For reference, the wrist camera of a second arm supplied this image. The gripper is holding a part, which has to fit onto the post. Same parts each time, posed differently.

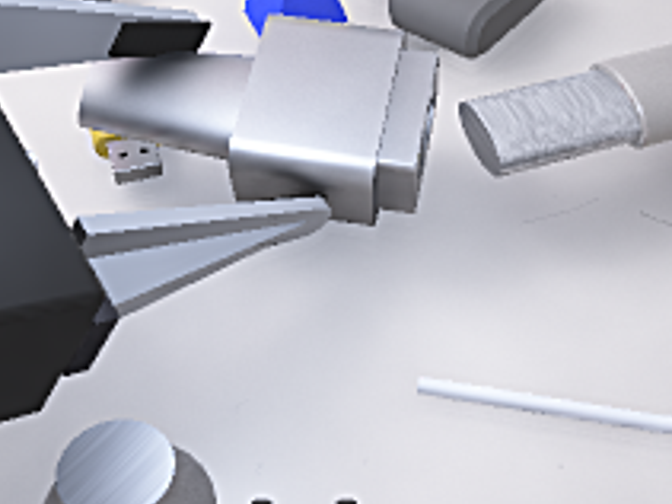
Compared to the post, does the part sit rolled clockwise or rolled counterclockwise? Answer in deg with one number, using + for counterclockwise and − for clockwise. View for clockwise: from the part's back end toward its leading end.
-15.2
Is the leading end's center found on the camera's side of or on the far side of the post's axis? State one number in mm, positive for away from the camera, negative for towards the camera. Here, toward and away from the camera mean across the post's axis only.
5.9
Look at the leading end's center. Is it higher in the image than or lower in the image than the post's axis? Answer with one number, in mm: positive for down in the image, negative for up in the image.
-4.1
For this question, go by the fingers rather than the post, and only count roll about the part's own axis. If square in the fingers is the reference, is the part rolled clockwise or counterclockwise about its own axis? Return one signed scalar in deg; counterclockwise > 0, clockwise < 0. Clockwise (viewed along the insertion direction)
4.7
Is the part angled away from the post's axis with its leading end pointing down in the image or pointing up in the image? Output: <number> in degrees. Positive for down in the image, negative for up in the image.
22.2
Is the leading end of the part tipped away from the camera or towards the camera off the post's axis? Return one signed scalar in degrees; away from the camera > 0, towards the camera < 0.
-22.3
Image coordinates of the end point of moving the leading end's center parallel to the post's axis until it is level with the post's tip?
(466, 124)
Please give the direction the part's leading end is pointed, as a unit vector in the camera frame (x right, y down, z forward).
[0.98, 0.15, -0.11]

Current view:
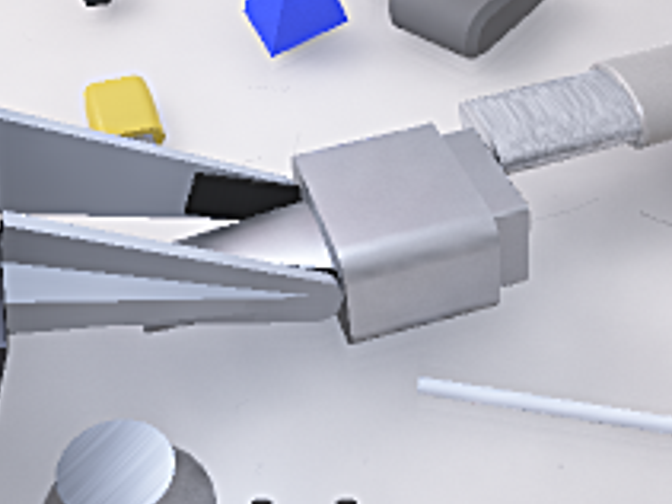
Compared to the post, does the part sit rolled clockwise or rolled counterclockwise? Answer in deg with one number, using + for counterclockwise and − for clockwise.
8.5
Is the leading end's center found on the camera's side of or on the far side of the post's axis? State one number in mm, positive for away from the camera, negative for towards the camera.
-11.5
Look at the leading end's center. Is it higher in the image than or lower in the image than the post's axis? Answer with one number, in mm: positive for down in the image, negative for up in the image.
15.0
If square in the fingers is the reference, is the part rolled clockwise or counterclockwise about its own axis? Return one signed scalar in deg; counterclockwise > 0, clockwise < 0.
0.0
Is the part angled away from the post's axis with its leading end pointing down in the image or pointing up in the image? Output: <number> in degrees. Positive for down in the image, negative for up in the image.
0.8
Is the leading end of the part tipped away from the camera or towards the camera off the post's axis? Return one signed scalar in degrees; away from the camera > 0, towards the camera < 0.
-3.8
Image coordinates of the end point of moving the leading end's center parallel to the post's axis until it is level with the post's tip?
(513, 198)
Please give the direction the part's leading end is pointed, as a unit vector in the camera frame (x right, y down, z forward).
[0.95, -0.24, 0.17]

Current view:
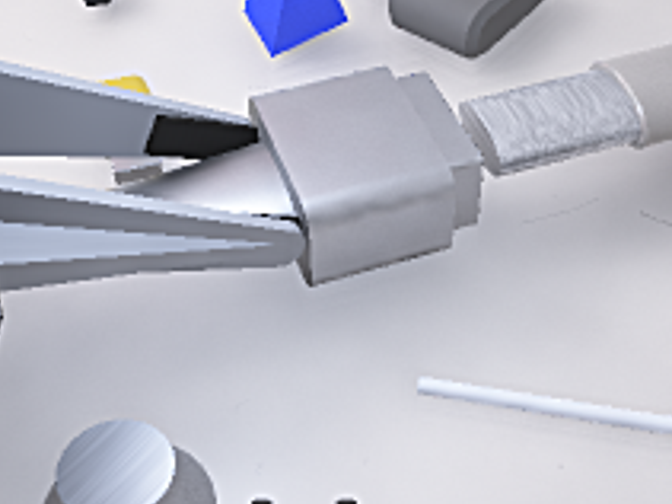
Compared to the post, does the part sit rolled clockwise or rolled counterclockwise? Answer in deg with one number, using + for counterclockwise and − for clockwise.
0.0
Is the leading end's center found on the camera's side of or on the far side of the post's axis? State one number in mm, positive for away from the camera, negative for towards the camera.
0.0
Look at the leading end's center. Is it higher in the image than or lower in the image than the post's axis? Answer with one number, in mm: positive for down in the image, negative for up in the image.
0.0
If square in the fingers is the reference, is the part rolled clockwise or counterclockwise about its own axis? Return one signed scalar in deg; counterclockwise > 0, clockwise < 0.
0.0
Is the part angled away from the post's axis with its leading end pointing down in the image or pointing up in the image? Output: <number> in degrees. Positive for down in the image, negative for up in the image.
0.0
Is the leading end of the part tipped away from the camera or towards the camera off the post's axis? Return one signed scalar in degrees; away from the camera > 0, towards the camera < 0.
0.0
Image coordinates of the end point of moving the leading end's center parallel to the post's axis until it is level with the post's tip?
(479, 139)
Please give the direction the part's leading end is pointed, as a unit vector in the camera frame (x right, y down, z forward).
[0.94, -0.25, 0.24]

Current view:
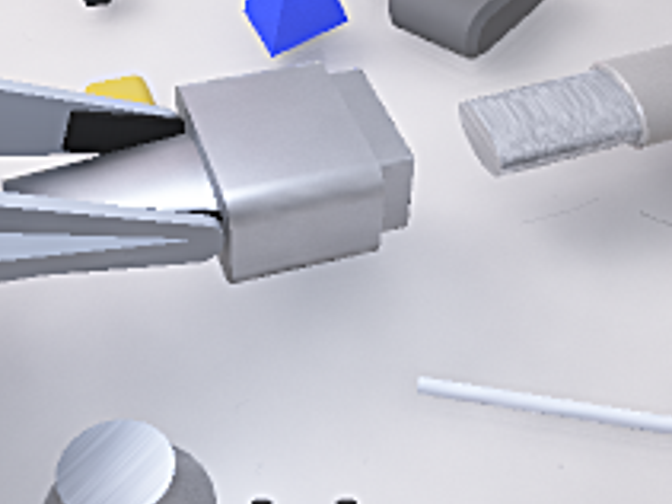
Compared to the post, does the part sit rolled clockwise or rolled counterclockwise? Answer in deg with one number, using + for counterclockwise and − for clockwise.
0.0
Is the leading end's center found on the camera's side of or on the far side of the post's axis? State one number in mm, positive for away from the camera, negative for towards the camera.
-3.5
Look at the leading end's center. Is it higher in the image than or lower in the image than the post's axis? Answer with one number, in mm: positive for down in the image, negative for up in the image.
-3.7
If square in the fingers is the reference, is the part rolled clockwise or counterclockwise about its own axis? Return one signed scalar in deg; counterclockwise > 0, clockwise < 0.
0.0
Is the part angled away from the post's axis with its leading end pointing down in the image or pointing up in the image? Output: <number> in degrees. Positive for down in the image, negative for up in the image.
2.4
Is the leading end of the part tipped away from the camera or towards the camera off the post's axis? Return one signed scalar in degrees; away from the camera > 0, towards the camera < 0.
2.6
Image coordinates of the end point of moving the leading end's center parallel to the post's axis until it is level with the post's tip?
(480, 122)
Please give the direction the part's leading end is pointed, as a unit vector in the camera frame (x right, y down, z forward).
[0.94, -0.21, 0.28]

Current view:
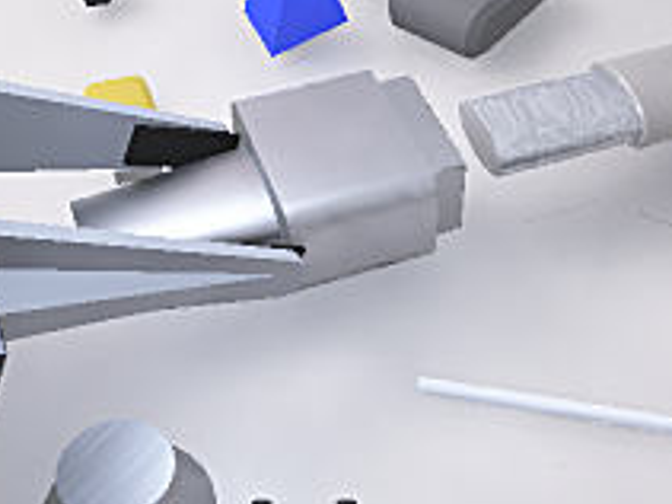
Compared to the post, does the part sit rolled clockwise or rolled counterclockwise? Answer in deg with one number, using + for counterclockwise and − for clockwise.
0.0
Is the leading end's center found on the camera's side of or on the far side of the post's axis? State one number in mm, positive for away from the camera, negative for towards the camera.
0.0
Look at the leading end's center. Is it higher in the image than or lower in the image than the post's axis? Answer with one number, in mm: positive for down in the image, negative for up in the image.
0.0
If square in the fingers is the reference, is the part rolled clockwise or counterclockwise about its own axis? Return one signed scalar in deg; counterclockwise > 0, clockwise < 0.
0.0
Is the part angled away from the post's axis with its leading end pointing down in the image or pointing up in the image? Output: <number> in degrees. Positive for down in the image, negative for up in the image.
-0.2
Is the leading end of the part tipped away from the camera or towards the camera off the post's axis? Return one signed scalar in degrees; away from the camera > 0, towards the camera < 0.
-0.1
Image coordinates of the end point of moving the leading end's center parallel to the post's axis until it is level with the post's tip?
(479, 139)
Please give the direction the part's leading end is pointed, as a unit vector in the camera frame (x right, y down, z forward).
[0.94, -0.26, 0.23]
